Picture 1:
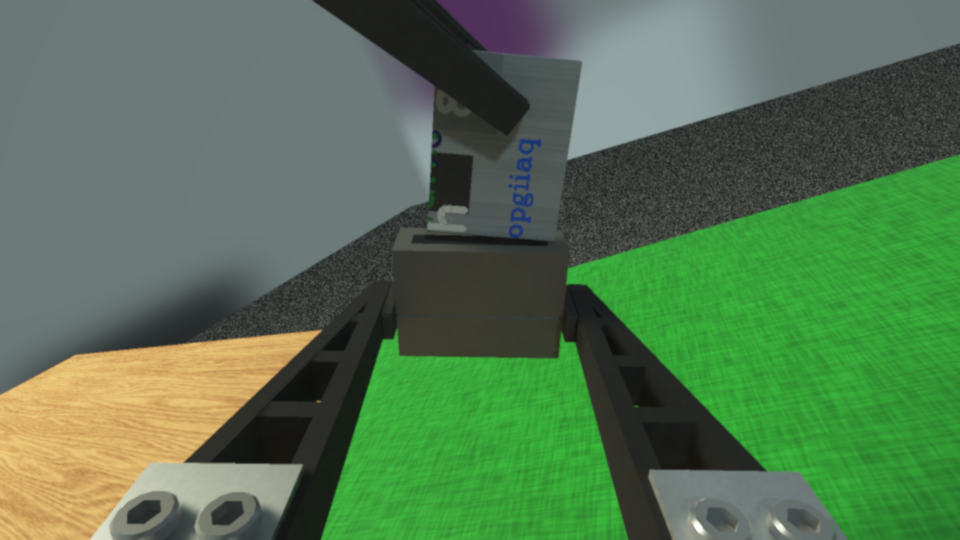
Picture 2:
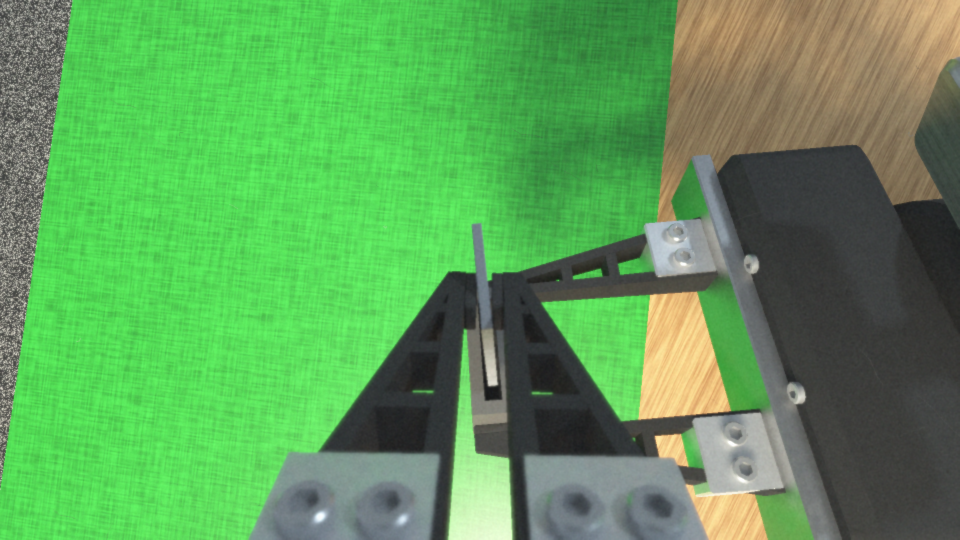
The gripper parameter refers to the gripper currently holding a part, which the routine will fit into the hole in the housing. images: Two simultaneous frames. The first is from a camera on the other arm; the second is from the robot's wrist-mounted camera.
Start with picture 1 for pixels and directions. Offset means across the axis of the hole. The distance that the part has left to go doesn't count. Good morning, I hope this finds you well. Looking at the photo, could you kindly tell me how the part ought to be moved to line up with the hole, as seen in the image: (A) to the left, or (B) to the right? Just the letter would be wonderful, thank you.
A
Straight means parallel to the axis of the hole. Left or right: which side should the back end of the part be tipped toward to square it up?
Left
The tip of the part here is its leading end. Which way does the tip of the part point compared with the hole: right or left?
Left
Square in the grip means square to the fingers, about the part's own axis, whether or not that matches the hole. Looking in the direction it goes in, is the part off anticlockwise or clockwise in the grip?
anticlockwise
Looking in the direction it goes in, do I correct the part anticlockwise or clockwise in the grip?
clockwise
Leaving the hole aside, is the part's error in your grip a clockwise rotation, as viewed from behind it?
No
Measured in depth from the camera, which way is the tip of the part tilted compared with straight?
Toward the camera
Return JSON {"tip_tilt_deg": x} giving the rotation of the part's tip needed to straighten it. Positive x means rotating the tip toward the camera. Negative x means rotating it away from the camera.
{"tip_tilt_deg": -3}
